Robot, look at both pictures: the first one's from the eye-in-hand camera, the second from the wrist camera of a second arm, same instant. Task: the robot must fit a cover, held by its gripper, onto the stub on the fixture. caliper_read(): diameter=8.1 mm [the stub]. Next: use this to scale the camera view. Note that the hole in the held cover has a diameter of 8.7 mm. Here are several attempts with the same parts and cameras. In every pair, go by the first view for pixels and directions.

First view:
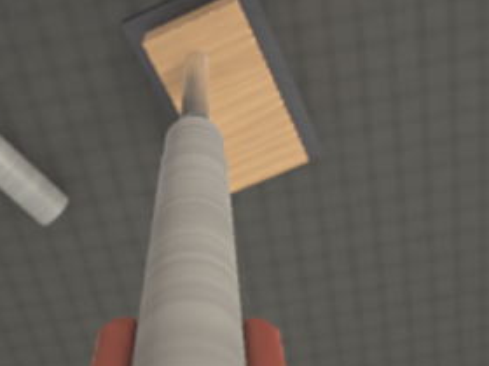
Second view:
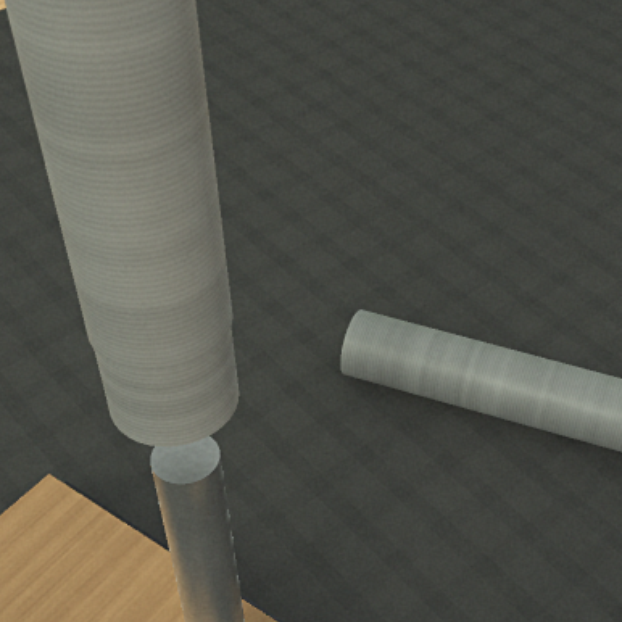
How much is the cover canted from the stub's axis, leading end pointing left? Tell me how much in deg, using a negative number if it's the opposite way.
0
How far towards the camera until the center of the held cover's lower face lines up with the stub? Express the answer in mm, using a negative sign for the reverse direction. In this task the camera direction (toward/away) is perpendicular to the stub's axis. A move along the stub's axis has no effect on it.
0.0
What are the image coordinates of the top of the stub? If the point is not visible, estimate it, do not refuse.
[195, 126]
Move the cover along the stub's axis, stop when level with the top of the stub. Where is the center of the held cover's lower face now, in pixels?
[195, 126]

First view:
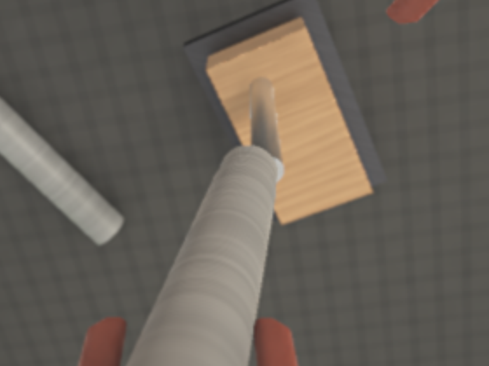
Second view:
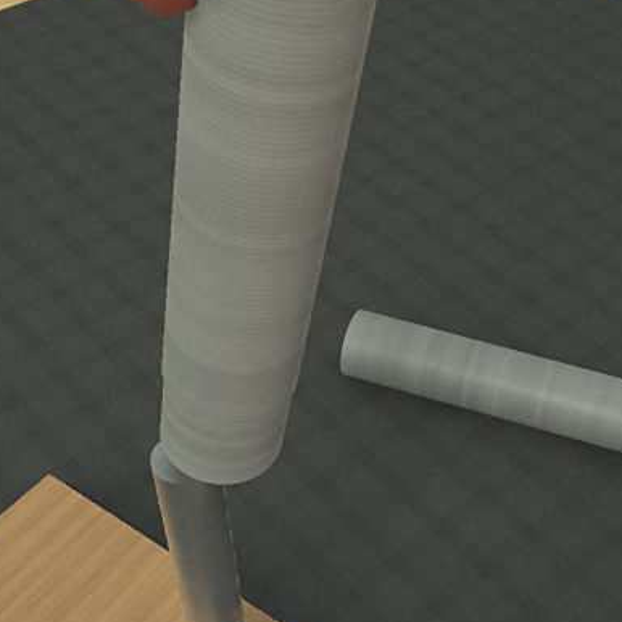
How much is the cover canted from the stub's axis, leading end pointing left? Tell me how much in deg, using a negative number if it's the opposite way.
-7
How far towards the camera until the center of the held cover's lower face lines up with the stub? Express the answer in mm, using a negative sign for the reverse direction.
-0.6
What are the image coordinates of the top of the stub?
[267, 170]
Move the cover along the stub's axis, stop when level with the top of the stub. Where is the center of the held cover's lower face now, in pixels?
[249, 169]

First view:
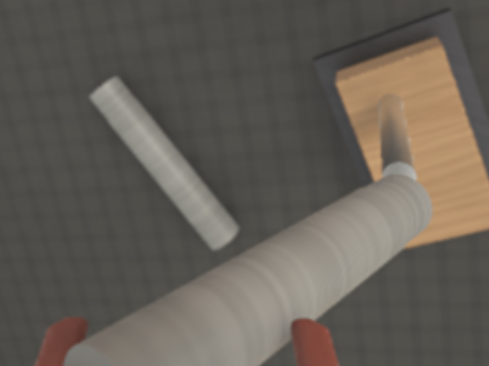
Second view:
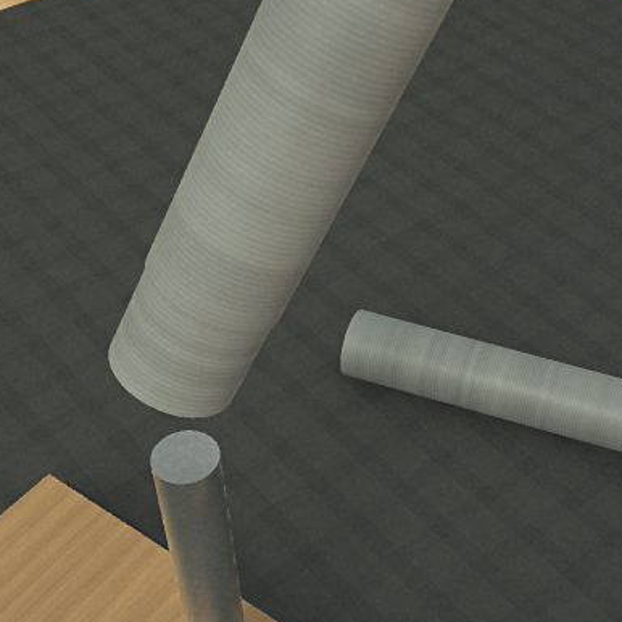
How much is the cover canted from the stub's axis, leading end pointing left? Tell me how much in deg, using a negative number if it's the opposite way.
-26
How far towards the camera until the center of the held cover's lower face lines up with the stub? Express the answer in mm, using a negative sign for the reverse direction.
0.0
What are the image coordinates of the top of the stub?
[399, 177]
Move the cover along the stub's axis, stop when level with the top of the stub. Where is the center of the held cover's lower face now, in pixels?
[398, 177]
